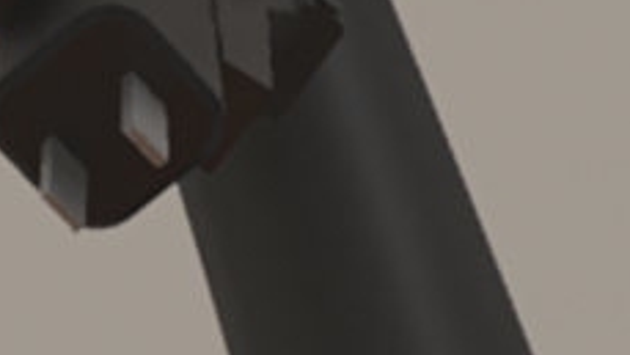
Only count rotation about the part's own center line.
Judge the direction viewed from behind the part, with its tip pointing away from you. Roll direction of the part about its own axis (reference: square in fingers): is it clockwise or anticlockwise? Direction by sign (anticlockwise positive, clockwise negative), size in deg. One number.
15.5
